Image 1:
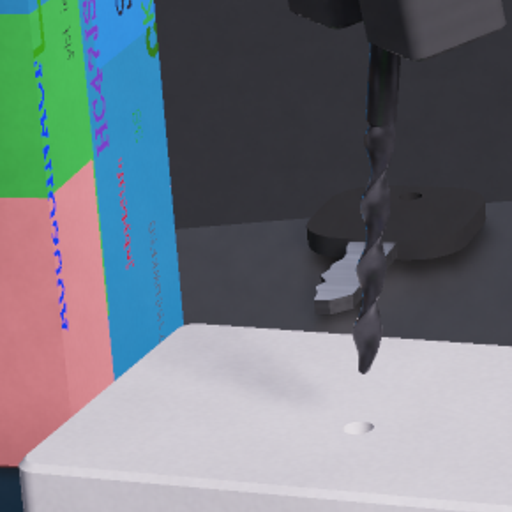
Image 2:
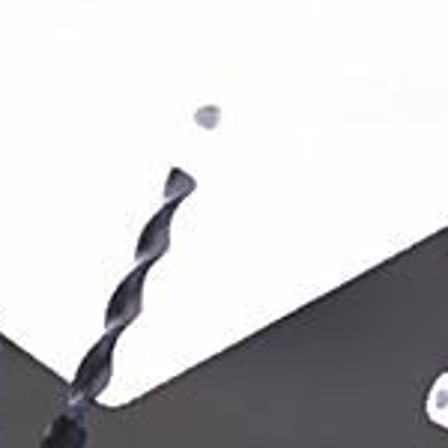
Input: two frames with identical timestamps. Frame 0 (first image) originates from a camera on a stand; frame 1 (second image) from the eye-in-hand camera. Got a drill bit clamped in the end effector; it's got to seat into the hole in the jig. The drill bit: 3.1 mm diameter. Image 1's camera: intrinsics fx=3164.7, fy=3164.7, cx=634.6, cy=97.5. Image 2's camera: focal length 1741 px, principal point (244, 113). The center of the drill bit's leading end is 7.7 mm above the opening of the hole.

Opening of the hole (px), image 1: (358, 427)
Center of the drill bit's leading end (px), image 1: (364, 365)
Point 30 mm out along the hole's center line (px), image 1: (338, 160)
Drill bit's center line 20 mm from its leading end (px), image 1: (375, 204)
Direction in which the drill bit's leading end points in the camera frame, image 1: [-0.10, 0.87, 0.49]
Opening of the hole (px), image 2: (209, 117)
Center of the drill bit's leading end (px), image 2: (184, 175)
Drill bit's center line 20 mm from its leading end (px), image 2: (111, 336)
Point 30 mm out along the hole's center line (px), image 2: (197, 363)
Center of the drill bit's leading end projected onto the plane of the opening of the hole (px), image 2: (188, 119)
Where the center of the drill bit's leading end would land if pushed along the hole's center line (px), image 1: (369, 432)
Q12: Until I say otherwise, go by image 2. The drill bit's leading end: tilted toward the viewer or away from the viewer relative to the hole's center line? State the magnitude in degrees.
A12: 1° toward
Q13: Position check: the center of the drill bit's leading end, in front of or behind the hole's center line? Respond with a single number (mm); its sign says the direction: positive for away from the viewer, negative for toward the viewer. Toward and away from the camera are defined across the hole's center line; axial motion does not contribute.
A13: 0
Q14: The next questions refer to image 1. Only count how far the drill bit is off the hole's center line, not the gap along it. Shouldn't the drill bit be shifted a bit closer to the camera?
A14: No
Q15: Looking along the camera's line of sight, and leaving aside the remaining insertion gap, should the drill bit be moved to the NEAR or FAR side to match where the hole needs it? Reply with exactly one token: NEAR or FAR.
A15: FAR
